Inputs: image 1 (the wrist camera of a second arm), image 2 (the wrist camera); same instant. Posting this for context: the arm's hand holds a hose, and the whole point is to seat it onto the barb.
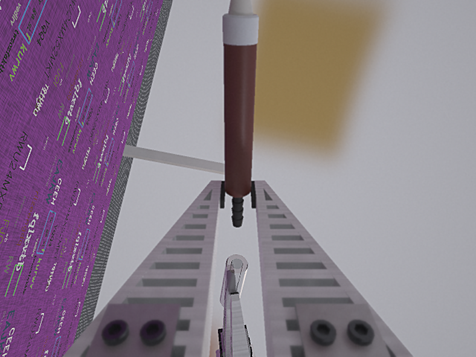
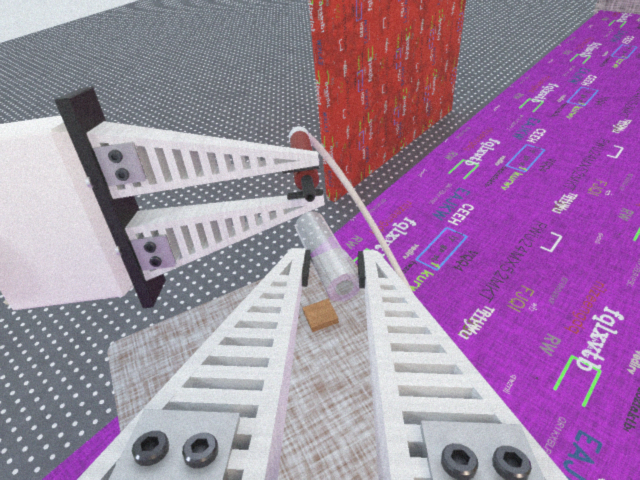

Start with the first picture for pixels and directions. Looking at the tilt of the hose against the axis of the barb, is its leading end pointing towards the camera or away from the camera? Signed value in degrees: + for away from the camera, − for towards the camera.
-11
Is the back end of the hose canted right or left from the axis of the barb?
left
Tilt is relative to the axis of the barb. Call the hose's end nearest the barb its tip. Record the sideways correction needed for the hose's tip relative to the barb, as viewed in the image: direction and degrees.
Left, 6°
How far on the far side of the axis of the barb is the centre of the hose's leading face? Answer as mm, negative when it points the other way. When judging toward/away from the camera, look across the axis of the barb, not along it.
-1.9
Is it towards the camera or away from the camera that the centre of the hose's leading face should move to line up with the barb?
away
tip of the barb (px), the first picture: (237, 224)
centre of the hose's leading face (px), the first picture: (237, 263)
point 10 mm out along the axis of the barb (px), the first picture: (237, 240)
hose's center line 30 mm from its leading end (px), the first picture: (230, 293)
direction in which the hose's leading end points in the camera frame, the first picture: [0.12, -0.73, -0.68]
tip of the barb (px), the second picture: (310, 197)
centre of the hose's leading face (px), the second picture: (309, 223)
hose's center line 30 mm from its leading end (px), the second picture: (336, 272)
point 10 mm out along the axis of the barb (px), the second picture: (311, 207)
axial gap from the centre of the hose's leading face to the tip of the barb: 23.5 mm
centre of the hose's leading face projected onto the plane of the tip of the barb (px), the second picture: (305, 197)
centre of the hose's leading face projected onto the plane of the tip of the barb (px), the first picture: (237, 227)
